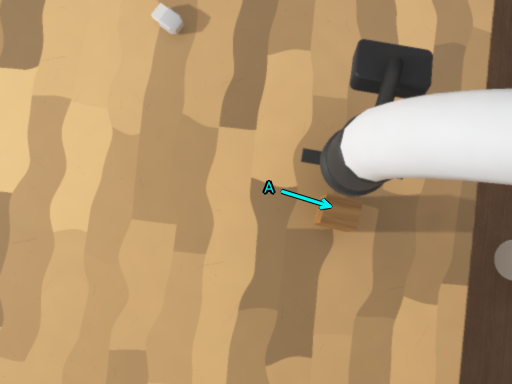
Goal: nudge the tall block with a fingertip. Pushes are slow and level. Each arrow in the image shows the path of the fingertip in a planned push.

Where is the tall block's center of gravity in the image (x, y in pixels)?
[337, 213]
